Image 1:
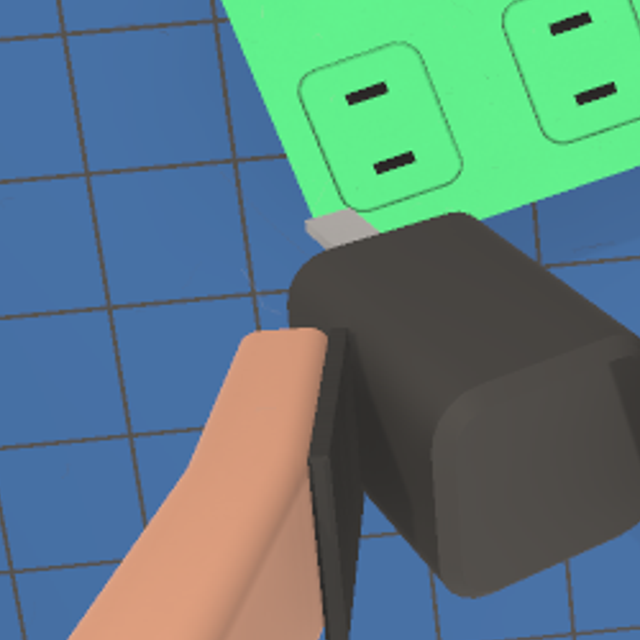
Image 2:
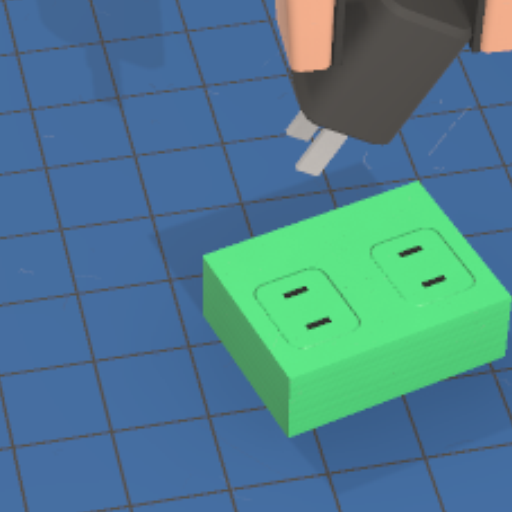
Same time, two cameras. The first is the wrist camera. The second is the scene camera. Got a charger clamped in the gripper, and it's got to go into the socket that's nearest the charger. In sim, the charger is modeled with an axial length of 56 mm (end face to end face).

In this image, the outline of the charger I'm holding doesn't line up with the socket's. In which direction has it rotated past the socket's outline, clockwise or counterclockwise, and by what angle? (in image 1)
Clockwise, 17°.

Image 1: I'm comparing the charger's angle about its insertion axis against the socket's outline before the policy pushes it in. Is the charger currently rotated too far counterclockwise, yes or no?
No.

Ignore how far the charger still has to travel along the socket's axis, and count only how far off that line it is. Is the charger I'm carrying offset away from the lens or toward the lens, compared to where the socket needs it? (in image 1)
It's offset toward the lens.

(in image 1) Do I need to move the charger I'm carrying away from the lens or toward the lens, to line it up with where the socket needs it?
I need to move it away from the lens.

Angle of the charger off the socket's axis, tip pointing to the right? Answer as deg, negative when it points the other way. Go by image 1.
-29

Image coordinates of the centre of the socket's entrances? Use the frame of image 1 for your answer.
(380, 128)

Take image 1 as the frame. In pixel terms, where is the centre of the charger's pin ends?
(330, 262)

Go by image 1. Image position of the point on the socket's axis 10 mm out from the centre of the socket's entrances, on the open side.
(376, 151)

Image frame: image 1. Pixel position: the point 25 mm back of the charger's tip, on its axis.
(419, 343)

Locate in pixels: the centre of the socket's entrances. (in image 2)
(307, 307)

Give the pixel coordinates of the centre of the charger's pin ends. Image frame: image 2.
(300, 154)

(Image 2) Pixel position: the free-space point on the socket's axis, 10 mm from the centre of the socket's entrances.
(307, 280)

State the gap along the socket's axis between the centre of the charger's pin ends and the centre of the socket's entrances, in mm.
52.6 mm

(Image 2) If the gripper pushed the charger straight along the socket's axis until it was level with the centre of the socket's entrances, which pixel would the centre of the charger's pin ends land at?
(296, 303)

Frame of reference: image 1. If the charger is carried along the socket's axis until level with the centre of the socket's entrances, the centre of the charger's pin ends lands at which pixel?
(364, 117)

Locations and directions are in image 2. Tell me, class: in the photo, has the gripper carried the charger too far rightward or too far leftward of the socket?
It has carried it too far leftward.

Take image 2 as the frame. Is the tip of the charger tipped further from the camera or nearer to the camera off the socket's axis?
Nearer

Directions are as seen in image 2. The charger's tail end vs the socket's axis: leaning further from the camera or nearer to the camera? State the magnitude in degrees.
Further, 6°
